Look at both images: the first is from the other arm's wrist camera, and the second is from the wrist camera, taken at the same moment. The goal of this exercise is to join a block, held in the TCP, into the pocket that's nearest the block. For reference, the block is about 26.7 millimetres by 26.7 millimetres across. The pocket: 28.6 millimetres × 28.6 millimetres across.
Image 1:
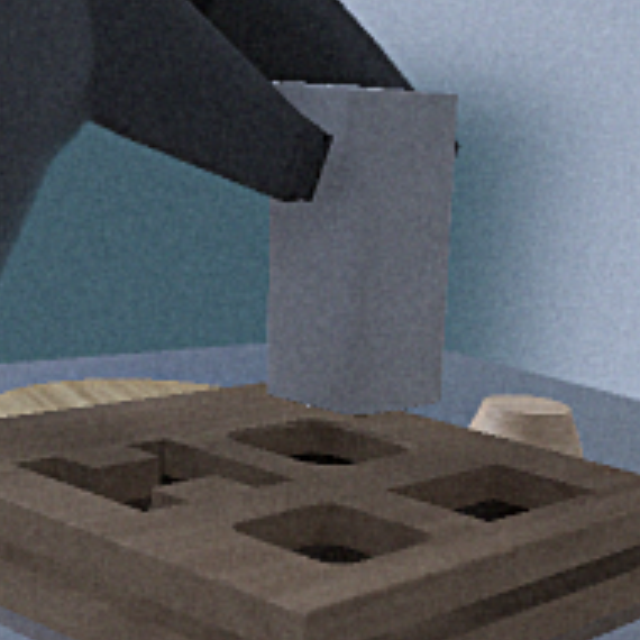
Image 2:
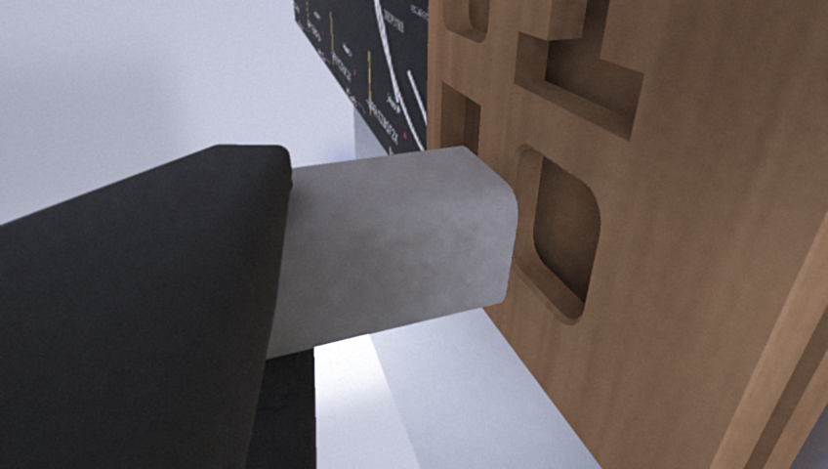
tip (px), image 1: [354, 396]
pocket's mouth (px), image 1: [322, 440]
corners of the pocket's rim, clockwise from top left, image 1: [219, 434], [320, 417], [423, 446], [326, 467]
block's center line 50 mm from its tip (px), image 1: [363, 124]
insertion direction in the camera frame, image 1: [-0.09, 0.93, 0.35]
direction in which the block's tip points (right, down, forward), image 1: [-0.07, 0.94, 0.35]
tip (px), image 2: [479, 223]
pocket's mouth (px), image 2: [544, 233]
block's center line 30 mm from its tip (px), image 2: [336, 249]
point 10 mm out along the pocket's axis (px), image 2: [499, 242]
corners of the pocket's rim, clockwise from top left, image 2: [515, 140], [602, 199], [575, 333], [503, 256]
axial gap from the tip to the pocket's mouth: 10.5 mm
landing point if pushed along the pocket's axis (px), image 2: [524, 214]
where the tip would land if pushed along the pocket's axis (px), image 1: [351, 449]
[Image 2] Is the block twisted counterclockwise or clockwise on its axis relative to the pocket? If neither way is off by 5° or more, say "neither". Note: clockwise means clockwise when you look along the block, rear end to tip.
neither
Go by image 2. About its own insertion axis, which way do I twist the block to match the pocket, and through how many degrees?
Counterclockwise, through 2.3 degrees.
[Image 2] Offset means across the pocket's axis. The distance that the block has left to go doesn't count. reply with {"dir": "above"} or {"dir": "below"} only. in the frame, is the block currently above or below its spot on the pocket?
{"dir": "above"}
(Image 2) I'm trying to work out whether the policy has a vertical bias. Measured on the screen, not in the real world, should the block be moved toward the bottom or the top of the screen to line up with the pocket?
Bottom
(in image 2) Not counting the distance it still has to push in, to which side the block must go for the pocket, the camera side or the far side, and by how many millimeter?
To the camera side, 6.3 mm.
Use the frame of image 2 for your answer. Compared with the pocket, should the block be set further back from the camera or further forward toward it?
Further forward
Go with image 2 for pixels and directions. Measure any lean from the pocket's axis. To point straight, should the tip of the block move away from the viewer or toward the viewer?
toward
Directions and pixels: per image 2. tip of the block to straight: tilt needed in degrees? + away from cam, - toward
-1.7°
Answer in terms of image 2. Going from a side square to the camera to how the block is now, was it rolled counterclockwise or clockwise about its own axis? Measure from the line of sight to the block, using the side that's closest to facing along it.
clockwise
